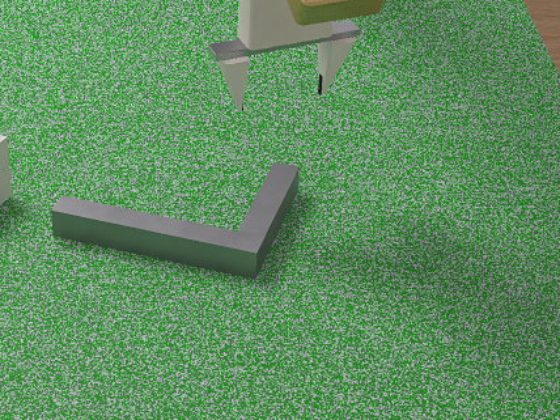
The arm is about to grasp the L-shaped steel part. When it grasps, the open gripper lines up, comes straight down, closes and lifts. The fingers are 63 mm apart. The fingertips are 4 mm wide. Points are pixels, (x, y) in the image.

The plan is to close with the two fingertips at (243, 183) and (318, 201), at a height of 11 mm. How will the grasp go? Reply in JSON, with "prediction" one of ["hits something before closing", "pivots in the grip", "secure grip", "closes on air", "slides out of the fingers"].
{"prediction": "pivots in the grip"}
